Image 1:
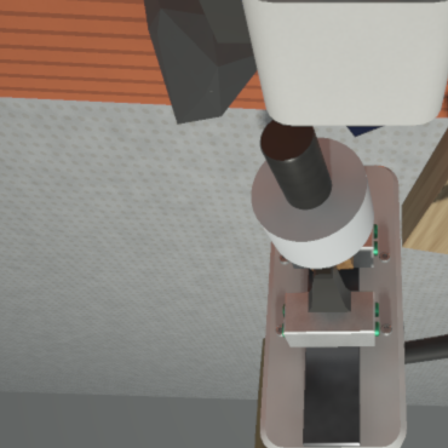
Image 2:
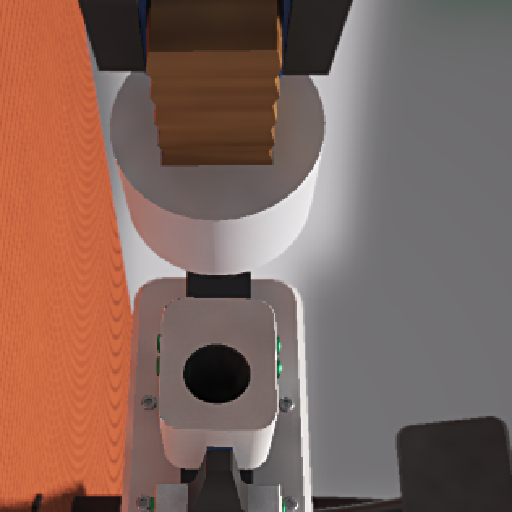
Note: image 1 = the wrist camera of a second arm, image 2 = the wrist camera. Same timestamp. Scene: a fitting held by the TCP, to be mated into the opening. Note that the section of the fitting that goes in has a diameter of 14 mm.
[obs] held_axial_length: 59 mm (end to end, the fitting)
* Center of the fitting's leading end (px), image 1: (286, 137)
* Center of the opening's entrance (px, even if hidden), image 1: (369, 70)
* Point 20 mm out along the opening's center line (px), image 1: (366, 140)
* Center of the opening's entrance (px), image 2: (216, 373)
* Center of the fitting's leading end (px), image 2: (220, 251)
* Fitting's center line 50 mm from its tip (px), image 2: (215, 62)
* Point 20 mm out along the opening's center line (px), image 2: (218, 325)
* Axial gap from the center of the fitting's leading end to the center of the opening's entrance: 18 mm
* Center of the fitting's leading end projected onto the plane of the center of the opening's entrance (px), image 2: (219, 302)
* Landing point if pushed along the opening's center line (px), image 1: (274, 72)
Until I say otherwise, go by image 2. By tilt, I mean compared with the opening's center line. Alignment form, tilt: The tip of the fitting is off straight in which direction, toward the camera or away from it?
The tip is off straight by 9° away from the camera.
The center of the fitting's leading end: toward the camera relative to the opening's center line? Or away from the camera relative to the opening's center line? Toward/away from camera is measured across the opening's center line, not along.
Away
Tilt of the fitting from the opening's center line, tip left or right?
Right
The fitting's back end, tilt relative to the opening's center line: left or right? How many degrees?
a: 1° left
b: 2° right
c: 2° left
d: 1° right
c
